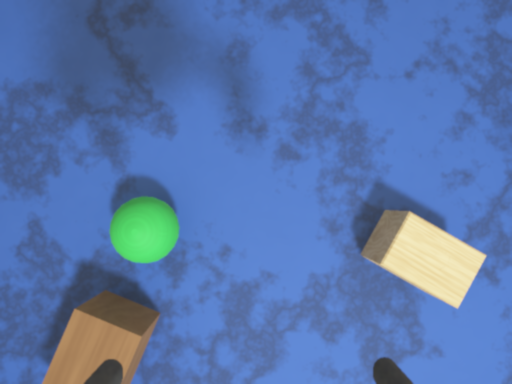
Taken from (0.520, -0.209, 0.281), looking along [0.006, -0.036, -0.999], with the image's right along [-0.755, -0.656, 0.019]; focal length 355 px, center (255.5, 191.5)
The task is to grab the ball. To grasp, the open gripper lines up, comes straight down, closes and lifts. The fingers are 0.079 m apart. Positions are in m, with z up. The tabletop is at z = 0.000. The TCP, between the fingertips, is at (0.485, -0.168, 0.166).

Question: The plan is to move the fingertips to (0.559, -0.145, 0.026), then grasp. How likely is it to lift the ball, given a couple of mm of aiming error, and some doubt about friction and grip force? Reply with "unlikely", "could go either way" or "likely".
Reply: likely

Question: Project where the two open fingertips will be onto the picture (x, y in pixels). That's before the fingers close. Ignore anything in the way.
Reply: (93, 235) and (204, 235)

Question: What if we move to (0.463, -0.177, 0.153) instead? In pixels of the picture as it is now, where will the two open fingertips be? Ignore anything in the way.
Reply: (200, 375) and (421, 374)
